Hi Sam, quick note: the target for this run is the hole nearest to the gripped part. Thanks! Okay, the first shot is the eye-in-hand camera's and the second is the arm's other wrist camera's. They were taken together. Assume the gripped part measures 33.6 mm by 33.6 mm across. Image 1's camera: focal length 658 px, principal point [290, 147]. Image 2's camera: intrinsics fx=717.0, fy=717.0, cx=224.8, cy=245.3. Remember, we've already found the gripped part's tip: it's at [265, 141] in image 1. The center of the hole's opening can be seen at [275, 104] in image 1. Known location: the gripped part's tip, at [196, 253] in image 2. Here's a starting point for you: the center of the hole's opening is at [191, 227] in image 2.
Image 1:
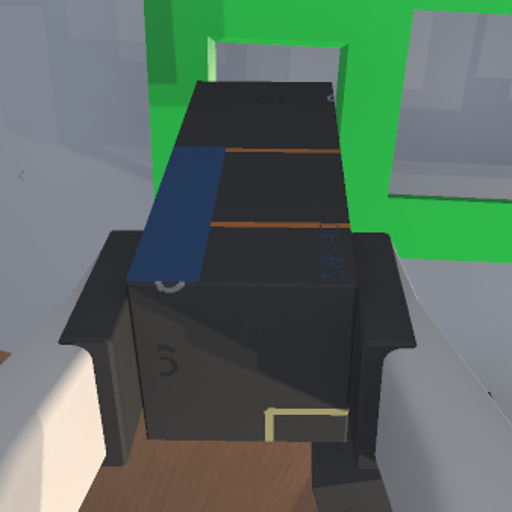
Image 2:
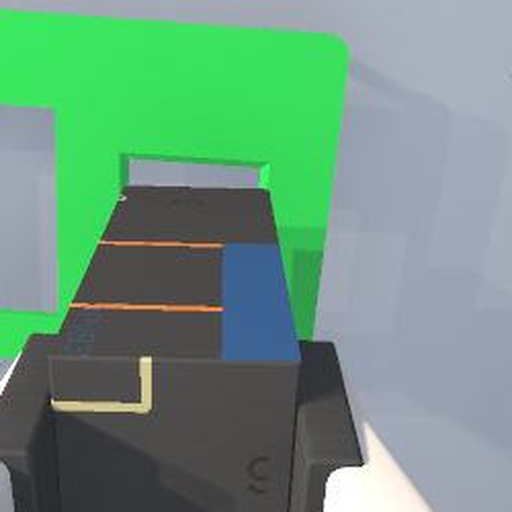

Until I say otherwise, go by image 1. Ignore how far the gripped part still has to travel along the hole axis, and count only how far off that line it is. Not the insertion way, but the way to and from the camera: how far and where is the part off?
1.3 mm too far from the camera

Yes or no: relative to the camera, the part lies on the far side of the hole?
Yes

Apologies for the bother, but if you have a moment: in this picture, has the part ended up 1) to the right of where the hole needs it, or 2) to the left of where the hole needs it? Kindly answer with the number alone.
2

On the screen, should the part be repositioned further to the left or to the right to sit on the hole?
It should be repositioned further to the right.

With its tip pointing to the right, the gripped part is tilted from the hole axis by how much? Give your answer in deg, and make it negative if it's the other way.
0.0
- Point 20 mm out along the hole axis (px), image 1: [273, 135]
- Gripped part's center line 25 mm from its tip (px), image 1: [260, 190]
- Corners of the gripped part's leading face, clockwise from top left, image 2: [127, 186], [266, 190], [260, 315], [129, 311]
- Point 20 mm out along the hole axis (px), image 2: [187, 255]
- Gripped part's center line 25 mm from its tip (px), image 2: [191, 298]
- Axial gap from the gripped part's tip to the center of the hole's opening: 21.1 mm
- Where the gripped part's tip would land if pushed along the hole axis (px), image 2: [199, 223]
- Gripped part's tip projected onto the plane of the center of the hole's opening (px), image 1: [268, 107]

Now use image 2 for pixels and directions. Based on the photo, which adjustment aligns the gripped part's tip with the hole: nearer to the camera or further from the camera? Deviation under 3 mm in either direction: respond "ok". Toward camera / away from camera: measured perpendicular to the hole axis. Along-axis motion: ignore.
ok
